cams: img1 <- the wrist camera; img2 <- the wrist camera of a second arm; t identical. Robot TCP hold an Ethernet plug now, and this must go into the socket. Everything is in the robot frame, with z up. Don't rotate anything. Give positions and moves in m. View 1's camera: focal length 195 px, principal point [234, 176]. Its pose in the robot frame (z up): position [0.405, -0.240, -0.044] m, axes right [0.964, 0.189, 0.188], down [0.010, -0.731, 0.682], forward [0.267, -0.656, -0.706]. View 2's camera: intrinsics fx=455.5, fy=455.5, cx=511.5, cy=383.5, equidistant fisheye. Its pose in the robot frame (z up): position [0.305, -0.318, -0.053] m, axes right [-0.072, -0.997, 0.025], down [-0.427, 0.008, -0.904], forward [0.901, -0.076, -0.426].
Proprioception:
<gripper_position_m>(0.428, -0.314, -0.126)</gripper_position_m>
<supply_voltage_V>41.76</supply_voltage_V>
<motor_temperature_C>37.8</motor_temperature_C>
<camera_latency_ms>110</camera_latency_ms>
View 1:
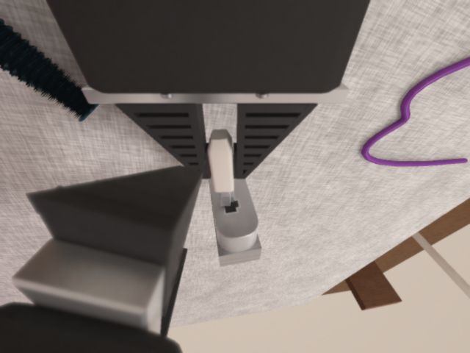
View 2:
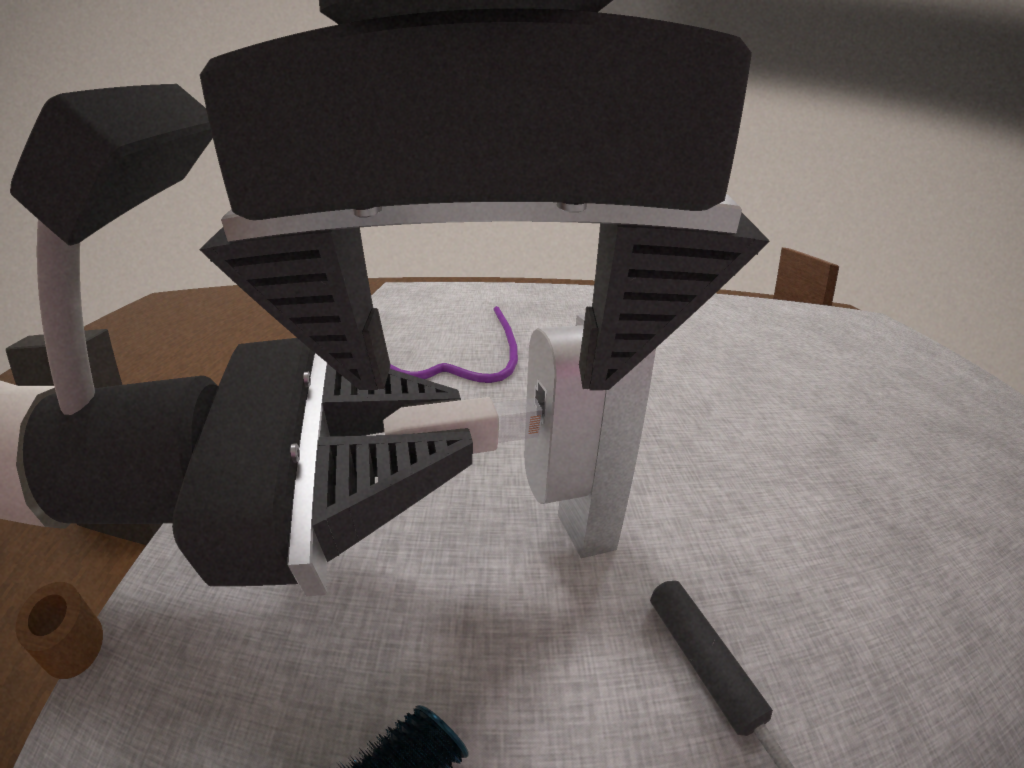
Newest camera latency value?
110 ms
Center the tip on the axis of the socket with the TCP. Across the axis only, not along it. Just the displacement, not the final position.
(0.002, 0.000, 0.004)
